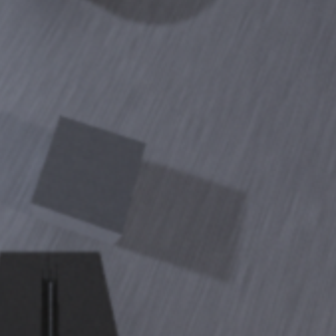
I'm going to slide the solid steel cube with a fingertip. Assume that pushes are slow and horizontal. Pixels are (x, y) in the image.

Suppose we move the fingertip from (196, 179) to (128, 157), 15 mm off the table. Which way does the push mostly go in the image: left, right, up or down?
left

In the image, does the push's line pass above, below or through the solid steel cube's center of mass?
Above it

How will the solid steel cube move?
It slides, and turns counterclockwise by about 10° (seen from above).
